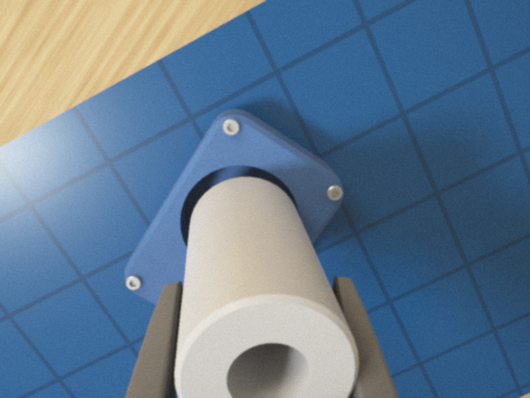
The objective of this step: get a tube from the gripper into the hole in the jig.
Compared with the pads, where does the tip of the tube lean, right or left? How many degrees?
Left, 5°
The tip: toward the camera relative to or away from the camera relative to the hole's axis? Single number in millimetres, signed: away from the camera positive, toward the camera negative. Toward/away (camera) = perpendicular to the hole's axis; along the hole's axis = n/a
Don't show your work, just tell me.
1
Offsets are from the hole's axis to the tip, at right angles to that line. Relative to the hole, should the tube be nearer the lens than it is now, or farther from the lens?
Nearer
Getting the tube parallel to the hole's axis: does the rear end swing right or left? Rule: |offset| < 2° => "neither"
Left
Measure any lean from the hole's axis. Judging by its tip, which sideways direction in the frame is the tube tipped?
Left
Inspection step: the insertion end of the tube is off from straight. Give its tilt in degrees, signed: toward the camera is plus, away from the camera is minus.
3°
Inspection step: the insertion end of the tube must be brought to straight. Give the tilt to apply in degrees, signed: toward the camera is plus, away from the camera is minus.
-3°
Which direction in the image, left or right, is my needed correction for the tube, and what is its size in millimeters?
Left, 2 mm
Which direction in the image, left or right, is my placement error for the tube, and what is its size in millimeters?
Right, 2 mm
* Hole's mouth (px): [240, 223]
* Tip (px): [244, 228]
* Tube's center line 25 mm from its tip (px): [250, 261]
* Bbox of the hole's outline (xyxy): [180, 165, 300, 277]
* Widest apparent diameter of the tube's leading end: 109 px
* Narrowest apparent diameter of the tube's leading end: 99 px
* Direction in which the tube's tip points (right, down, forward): [-0.10, -0.35, 0.93]
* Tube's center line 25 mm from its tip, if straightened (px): [245, 258]
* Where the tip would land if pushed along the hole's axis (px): [244, 225]
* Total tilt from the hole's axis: 4°
